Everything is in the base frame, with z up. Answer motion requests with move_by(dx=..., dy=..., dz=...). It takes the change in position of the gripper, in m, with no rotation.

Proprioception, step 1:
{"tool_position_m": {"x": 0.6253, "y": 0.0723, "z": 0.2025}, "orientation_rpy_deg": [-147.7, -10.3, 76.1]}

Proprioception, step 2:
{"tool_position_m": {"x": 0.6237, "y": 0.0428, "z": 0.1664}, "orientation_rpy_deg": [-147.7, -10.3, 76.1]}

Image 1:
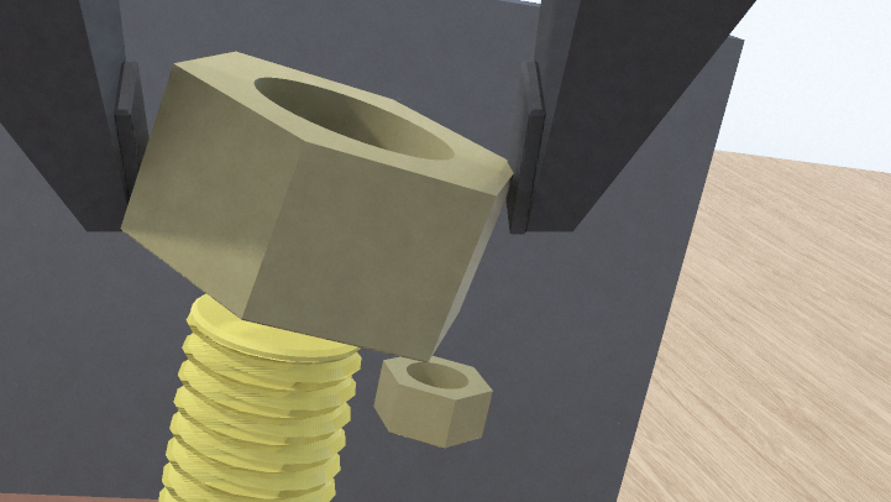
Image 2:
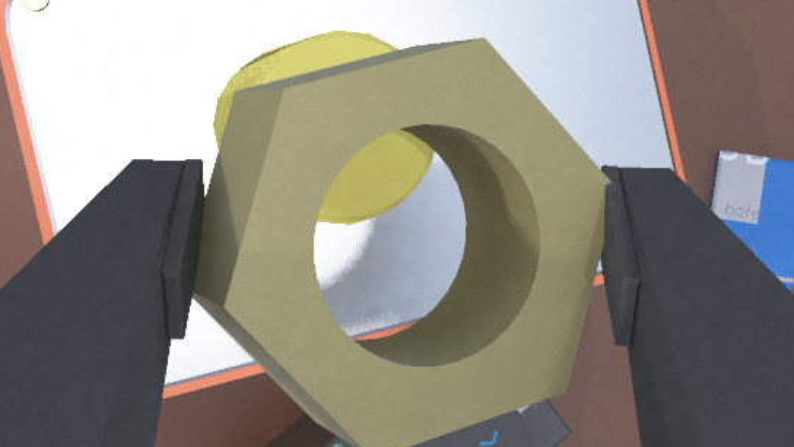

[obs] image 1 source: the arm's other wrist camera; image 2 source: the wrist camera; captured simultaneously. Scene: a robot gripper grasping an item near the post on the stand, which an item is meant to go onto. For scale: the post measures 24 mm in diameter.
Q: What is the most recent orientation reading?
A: [-147.7, -10.3, 76.1]
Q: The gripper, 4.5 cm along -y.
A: move_by(dx=0.0000, dy=-0.0450, dz=0.0000)
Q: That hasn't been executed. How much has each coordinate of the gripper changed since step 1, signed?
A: {"x": -0.0016, "y": -0.0295, "z": -0.0361}
